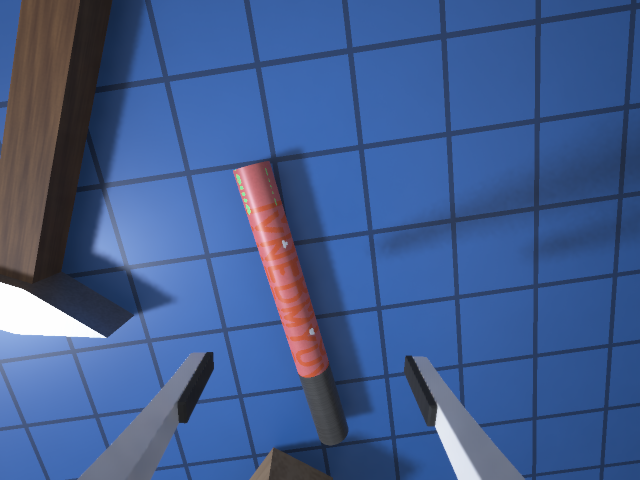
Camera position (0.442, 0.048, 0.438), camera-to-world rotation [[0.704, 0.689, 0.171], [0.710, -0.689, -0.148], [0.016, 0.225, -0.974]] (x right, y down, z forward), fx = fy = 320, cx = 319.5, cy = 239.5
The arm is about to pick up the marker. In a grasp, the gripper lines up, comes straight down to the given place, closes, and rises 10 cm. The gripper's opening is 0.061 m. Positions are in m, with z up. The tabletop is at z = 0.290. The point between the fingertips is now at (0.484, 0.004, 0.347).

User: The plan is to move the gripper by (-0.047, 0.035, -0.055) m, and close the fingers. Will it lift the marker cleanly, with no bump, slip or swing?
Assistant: Yes.
